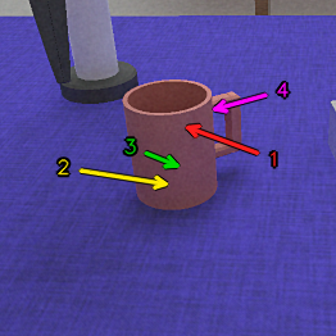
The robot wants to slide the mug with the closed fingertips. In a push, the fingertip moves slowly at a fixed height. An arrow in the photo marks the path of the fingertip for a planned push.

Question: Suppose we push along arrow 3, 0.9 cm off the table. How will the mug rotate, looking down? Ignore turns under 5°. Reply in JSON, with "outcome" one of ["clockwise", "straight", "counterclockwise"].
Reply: {"outcome": "clockwise"}
